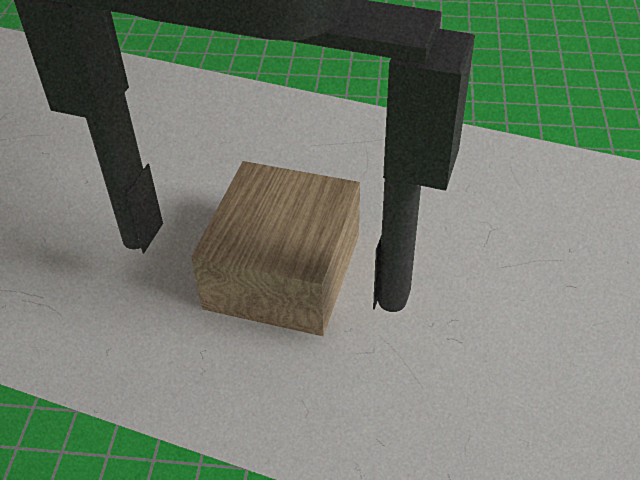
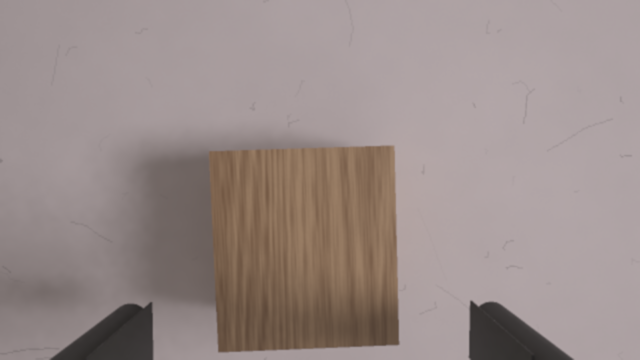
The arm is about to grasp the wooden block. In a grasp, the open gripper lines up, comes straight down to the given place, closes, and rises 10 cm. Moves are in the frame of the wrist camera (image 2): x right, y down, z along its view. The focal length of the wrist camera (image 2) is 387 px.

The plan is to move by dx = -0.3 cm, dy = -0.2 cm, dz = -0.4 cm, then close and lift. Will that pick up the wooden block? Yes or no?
No

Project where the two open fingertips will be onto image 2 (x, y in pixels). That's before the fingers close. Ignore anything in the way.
[138, 328] and [465, 326]

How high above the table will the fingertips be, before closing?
3.9 cm
